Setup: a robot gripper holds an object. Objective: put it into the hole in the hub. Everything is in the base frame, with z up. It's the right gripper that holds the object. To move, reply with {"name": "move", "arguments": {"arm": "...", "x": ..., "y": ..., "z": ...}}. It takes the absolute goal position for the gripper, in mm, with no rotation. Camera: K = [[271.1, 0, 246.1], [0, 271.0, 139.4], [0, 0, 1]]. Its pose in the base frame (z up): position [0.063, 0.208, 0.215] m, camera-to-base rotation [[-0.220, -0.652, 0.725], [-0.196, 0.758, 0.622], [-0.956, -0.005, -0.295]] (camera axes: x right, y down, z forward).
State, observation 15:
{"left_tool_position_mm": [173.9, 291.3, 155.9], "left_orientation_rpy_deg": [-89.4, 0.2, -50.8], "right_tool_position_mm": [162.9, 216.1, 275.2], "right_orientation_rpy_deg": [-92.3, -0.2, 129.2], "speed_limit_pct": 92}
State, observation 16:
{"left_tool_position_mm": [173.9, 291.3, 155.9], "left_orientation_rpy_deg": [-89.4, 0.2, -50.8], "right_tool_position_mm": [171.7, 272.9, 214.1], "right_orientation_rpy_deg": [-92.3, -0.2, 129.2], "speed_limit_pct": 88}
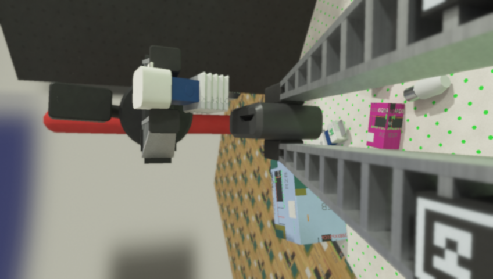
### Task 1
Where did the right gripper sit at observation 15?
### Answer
[162.9, 216.1, 275.2]

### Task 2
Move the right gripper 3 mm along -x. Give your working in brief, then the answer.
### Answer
Now at [171.7, 272.9, 214.1]
Move by [-3.0, 0.0, 0.0]
x: 171.7 - 3.0 = 168.7
y: 272.9 + 0.0 = 272.9
z: 214.1 + 0.0 = 214.1
=> {"name": "move", "arguments": {"arm": "right", "x": 168.7, "y": 272.9, "z": 214.1}}
